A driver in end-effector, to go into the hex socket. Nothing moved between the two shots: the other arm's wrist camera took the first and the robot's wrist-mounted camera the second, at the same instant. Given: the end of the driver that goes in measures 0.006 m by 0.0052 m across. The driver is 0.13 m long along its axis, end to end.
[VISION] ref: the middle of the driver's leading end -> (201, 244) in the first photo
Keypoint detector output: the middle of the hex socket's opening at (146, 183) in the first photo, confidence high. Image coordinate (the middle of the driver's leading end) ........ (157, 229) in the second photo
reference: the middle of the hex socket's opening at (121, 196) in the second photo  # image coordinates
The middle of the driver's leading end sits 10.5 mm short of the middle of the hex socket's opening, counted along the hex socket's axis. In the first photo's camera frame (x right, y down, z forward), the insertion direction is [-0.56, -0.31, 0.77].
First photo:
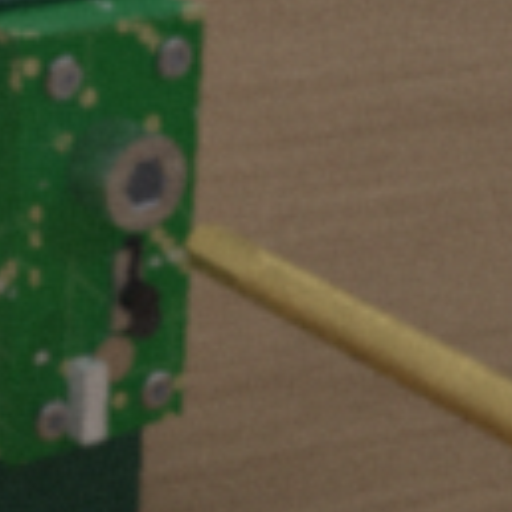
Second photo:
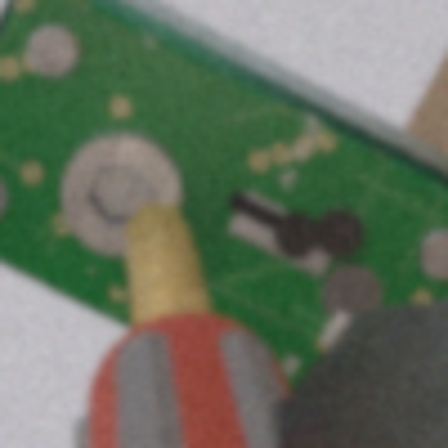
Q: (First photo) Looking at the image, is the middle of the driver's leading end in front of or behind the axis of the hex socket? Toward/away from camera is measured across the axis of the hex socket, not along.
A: Behind
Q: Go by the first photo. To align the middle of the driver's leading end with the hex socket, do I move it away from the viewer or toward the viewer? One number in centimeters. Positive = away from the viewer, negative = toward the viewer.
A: -0.23
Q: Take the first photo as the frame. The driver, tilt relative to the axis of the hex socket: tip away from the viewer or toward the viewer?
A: Toward
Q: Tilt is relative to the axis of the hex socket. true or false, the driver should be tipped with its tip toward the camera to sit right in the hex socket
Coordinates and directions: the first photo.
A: false
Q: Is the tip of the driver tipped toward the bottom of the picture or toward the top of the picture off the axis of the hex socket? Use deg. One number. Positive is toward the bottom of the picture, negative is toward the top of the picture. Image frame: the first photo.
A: -1
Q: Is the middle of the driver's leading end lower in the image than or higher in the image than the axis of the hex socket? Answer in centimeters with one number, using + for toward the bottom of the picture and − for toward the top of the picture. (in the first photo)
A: 0.35
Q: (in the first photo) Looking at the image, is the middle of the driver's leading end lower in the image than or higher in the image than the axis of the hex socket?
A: Lower
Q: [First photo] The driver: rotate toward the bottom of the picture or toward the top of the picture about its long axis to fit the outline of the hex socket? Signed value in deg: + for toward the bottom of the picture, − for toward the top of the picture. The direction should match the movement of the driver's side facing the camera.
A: 10
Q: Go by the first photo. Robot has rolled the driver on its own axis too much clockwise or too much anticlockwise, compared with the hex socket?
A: clockwise
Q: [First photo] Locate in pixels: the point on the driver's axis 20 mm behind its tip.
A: (319, 308)
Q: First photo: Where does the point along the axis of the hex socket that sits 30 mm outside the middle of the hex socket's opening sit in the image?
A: (315, 265)
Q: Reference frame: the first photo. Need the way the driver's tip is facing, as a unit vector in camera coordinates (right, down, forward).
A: [-0.58, -0.34, 0.74]
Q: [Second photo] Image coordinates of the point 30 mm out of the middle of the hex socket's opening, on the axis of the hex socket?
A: (109, 239)
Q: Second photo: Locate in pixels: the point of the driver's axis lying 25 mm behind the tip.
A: (163, 269)
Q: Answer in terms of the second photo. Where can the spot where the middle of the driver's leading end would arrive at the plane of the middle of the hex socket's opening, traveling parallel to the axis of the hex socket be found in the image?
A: (159, 214)
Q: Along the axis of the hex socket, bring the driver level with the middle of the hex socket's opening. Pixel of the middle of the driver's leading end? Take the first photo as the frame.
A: (146, 216)
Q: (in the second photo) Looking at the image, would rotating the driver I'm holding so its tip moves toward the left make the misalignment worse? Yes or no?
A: Yes
